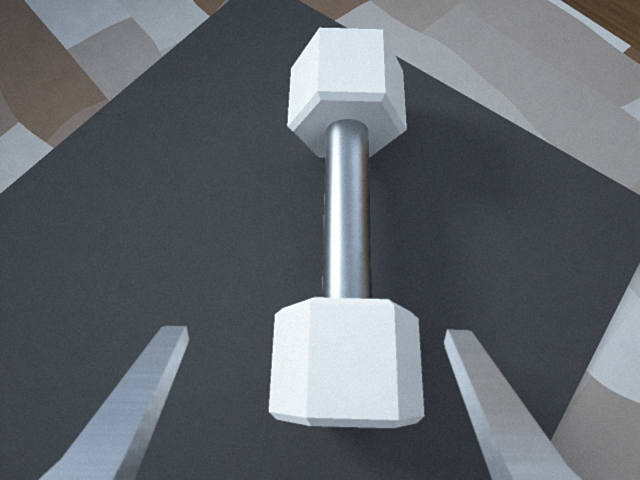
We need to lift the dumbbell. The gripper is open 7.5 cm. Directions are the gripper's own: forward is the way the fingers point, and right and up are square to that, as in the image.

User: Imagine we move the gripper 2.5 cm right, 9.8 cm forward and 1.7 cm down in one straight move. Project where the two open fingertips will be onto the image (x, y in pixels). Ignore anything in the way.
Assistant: (295, 228) and (437, 231)

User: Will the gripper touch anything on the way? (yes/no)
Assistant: no

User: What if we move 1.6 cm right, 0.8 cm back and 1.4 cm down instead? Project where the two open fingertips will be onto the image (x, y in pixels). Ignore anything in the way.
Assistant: (243, 388) and (500, 391)

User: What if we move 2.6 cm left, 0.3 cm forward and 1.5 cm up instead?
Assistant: (88, 282) and (360, 286)

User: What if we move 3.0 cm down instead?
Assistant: (201, 402) and (429, 405)

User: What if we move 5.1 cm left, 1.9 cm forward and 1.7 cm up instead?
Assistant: (33, 245) and (275, 248)

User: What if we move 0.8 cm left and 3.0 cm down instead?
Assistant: (176, 401) and (405, 404)

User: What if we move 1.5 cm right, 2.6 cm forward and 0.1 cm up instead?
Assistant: (251, 278) and (468, 281)
